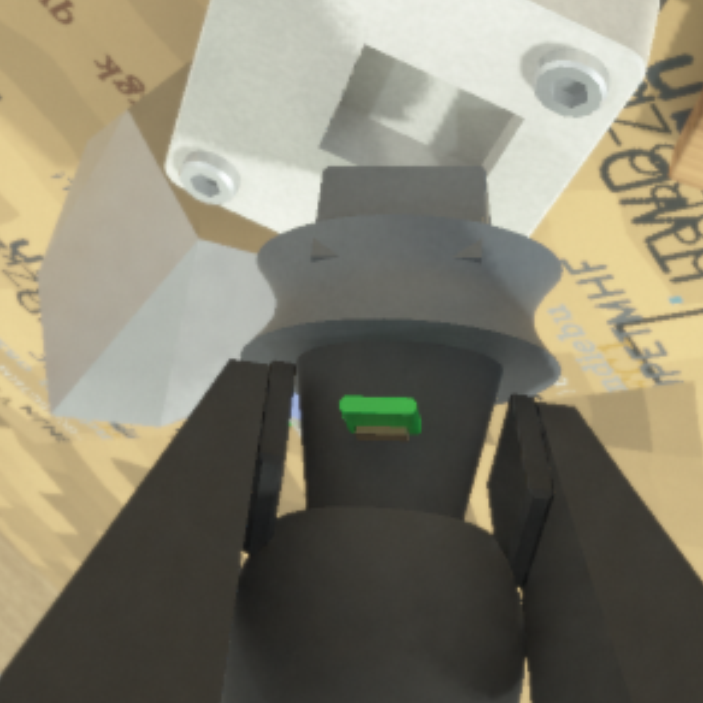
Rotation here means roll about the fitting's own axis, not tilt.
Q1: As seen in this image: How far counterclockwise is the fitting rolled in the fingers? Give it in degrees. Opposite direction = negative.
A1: 15.9
